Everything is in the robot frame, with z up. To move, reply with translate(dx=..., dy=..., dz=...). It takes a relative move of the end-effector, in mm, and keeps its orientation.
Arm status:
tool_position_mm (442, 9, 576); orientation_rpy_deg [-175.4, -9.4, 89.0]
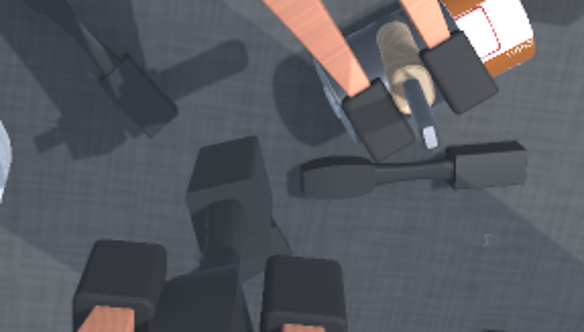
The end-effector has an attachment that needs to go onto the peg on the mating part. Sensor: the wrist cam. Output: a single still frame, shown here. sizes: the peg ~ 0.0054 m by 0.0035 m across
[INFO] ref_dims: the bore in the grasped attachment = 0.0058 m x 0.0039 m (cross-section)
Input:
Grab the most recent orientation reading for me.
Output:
[-175.4, -9.4, 89.0]
